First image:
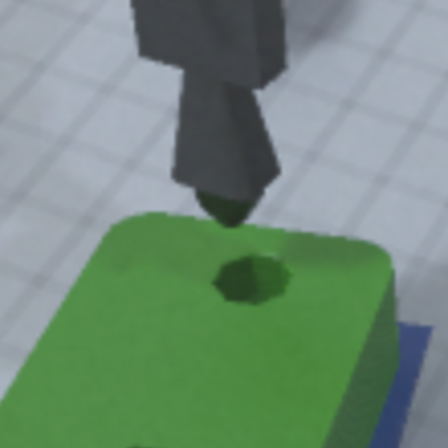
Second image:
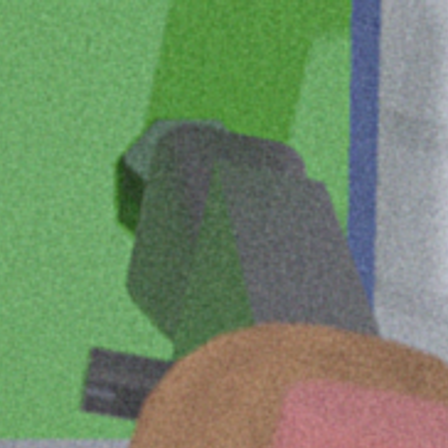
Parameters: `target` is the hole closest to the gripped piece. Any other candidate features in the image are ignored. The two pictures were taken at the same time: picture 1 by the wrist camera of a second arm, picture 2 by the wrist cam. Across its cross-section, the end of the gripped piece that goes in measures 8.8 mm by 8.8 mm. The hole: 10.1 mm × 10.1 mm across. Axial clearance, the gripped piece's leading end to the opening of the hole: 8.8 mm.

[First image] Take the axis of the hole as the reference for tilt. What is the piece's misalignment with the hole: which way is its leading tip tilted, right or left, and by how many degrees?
Left, 2 degrees

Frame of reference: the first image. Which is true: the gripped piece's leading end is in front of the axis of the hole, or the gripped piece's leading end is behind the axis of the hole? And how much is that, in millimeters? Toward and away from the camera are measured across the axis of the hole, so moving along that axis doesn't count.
2.4 mm behind

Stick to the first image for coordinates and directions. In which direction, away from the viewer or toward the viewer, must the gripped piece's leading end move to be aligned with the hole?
Toward

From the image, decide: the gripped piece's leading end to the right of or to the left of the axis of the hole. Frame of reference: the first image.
Left

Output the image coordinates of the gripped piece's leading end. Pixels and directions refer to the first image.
(232, 220)

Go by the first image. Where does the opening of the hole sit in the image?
(253, 278)

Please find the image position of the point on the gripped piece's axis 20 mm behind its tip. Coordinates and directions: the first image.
(217, 92)

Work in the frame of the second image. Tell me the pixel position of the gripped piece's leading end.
(208, 195)

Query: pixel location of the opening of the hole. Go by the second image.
(188, 192)

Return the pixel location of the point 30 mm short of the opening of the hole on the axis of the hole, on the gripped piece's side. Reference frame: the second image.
(176, 340)

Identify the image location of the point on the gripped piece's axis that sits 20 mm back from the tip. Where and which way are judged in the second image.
(229, 294)

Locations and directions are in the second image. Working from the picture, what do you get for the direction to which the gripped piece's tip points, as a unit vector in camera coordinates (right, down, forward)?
[-0.08, -0.48, 0.87]

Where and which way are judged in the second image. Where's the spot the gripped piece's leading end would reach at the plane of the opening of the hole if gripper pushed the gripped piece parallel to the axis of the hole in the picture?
(210, 158)

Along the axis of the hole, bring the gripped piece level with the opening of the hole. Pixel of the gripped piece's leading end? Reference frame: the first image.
(240, 268)

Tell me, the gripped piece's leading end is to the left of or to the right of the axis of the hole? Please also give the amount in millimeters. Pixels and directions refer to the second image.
1.3 mm right

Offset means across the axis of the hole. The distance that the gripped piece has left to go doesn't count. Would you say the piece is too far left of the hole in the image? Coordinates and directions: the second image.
No
